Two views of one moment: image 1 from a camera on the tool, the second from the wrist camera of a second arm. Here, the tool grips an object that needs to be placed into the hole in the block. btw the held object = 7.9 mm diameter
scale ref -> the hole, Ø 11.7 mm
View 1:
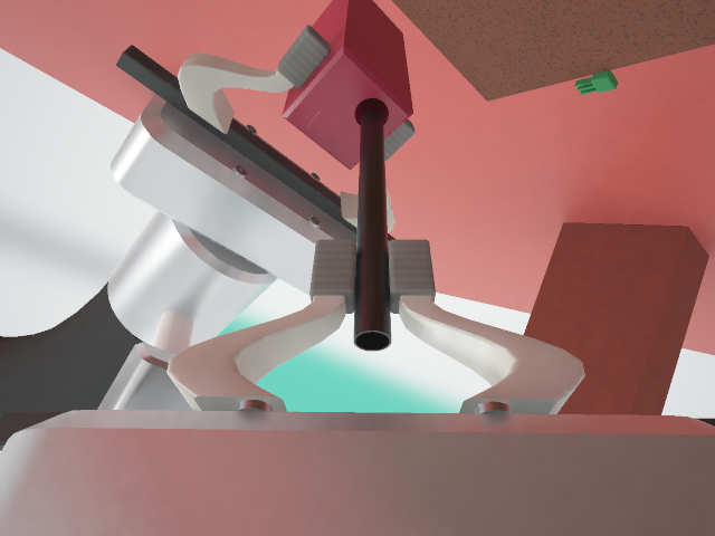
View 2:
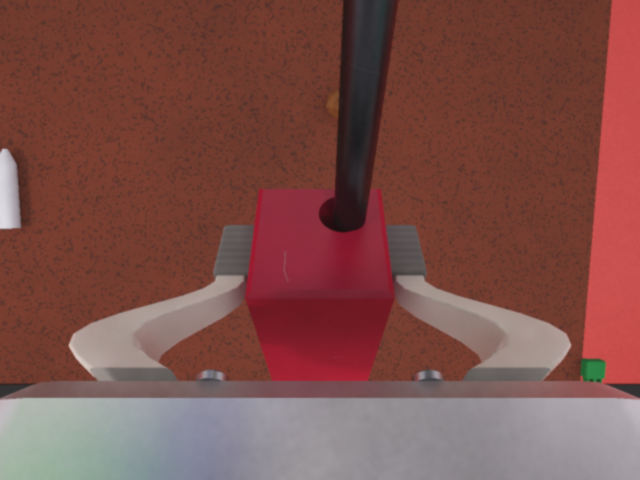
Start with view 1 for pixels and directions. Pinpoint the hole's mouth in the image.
[371, 114]

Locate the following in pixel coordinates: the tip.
[372, 121]

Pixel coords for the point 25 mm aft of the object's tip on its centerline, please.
[372, 162]

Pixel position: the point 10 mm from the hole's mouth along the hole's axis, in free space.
[371, 129]

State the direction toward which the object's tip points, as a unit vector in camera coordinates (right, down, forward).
[0.02, -0.74, 0.67]

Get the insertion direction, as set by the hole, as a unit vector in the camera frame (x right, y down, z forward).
[0.02, -0.74, 0.67]

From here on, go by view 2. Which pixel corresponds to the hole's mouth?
[342, 213]

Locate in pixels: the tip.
[349, 218]

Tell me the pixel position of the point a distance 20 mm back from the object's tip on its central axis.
[355, 155]

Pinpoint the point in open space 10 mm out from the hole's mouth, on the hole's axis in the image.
[344, 185]

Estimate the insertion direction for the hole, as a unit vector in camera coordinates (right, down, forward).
[0.00, 0.59, 0.81]

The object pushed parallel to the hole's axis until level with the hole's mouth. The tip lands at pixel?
[349, 218]

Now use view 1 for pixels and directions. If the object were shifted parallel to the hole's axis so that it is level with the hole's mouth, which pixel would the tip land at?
[372, 120]

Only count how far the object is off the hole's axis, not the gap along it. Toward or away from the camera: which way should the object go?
Toward the camera

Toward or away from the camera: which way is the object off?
Away from the camera
